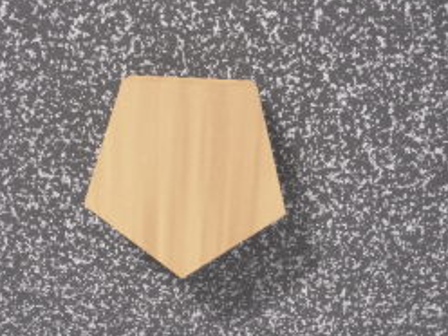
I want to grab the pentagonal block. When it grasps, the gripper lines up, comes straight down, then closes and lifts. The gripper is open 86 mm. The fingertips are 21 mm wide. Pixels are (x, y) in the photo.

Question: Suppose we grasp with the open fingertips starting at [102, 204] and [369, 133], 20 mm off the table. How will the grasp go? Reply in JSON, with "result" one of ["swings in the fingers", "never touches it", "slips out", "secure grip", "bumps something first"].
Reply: {"result": "bumps something first"}
